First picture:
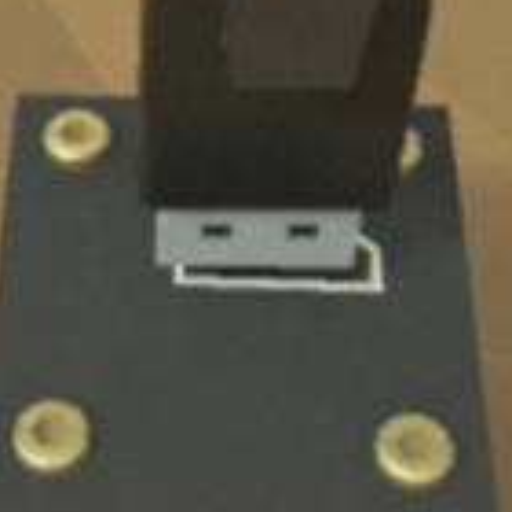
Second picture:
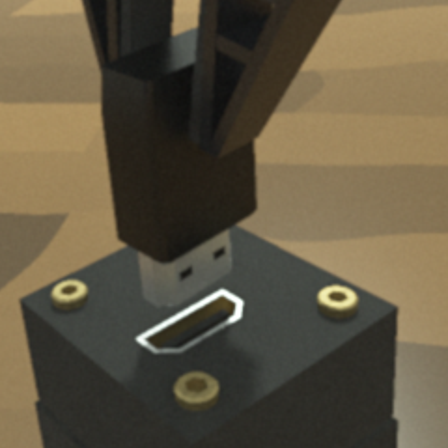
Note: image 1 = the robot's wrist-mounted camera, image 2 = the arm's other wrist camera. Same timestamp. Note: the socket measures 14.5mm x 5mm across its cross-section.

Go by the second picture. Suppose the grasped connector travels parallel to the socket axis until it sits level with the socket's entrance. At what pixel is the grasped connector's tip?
(195, 309)
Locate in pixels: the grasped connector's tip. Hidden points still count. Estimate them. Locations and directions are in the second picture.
(193, 282)
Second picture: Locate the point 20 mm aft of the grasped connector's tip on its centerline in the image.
(182, 152)
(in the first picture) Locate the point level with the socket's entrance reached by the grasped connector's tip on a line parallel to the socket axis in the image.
(250, 279)
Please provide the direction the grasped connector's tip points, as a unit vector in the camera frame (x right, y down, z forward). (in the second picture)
[0.12, 0.89, 0.44]
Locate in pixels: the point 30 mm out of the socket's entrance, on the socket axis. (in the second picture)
(178, 120)
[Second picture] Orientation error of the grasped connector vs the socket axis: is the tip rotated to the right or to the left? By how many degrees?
0 degrees
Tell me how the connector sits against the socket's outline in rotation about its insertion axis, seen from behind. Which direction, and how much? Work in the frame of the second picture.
Counterclockwise, 3 degrees
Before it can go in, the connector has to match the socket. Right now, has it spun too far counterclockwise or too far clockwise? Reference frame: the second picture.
counterclockwise
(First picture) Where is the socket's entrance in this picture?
(277, 254)
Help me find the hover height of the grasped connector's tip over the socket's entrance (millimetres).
4.4 mm
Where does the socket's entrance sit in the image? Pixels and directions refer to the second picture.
(195, 323)
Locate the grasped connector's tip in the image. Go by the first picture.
(253, 243)
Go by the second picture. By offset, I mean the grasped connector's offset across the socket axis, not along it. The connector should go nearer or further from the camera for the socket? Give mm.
Nearer, 3.2 mm.
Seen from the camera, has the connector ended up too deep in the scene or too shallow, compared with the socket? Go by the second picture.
Too deep
